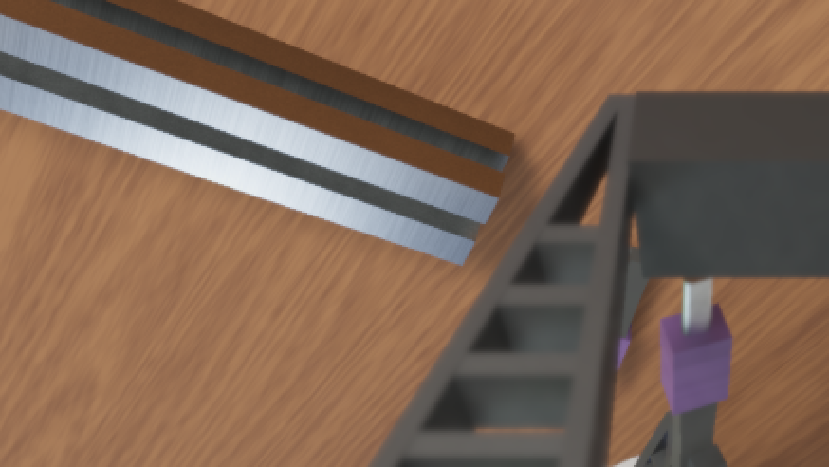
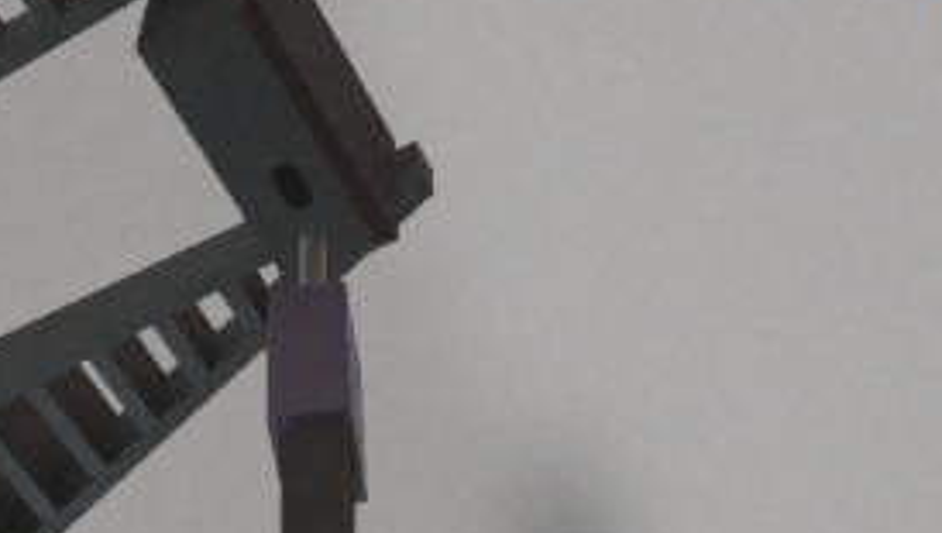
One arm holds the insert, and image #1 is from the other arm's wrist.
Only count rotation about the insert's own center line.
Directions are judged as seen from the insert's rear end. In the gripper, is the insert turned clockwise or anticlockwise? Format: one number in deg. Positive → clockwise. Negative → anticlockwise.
-8

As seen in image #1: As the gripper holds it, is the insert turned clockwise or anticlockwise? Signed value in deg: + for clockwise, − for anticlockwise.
8

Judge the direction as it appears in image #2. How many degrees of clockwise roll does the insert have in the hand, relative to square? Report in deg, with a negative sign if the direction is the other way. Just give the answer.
-8
